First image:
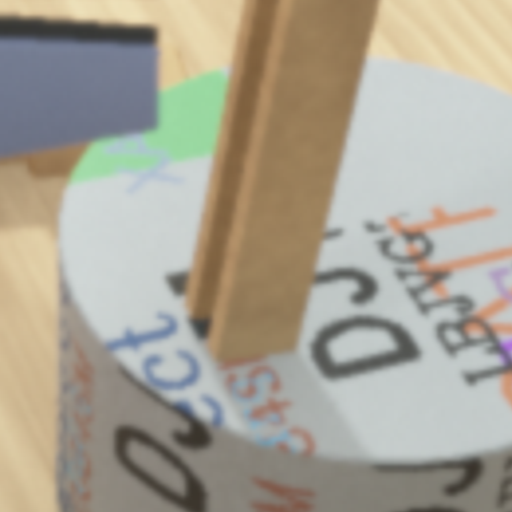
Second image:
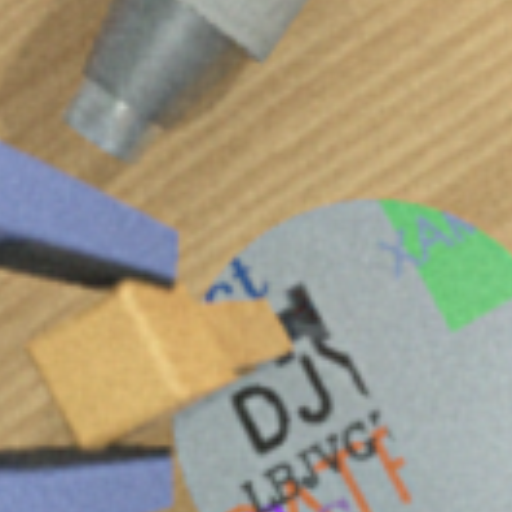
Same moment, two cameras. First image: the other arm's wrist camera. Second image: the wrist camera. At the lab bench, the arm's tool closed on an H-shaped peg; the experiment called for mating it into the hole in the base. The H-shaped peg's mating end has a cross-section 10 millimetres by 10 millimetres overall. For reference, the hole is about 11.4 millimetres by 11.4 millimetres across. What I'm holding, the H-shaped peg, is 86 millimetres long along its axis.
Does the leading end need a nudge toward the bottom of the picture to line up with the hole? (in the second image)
no

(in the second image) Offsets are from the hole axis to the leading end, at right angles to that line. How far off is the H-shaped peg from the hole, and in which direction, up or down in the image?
3.4 mm down

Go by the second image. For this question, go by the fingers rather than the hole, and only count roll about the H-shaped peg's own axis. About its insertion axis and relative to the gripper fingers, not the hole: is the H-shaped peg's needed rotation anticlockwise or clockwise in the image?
clockwise

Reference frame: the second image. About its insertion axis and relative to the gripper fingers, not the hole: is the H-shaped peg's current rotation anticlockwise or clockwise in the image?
anticlockwise

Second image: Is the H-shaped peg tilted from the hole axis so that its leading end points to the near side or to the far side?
far side

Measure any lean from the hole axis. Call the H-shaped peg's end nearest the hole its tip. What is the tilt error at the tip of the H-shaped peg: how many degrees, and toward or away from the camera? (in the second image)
7° away from the camera

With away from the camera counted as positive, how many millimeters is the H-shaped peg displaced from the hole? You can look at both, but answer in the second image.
5.2 mm

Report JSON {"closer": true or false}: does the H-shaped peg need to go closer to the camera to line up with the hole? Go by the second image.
{"closer": true}

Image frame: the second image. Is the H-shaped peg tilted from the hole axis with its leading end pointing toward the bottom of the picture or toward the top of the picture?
up

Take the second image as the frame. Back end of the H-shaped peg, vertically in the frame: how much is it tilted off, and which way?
4°, down

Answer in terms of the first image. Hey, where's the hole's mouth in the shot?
(226, 297)

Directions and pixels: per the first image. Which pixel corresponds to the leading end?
(239, 328)

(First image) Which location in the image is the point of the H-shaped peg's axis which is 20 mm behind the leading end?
(270, 186)

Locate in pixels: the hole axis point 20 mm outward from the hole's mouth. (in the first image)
(236, 165)

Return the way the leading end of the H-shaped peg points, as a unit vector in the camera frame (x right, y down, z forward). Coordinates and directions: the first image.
[-0.15, 0.84, 0.52]

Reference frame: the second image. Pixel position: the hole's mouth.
(289, 325)

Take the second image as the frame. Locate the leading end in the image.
(256, 337)

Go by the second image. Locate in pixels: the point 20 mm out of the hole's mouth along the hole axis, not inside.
(256, 317)

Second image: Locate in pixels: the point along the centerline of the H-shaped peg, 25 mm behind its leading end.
(225, 344)

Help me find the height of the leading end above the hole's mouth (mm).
1.0 mm

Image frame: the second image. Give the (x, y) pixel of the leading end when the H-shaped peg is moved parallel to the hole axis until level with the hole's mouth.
(258, 338)

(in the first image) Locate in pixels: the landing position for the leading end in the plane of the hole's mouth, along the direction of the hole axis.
(239, 334)

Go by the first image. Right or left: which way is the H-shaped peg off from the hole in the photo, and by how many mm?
Right, 1.8 mm

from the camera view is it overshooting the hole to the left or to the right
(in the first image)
to the right
